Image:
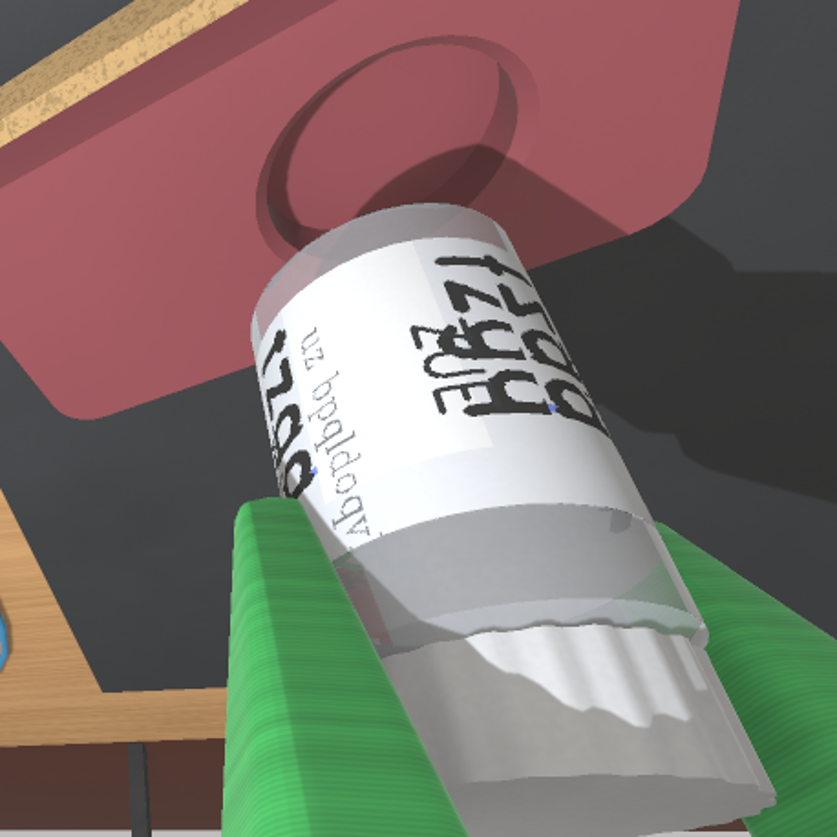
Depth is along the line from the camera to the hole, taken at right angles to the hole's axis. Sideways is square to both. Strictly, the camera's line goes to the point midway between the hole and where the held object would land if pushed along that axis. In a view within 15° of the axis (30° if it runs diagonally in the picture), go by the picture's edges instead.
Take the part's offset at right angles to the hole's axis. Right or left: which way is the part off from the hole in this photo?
It's off to the left.
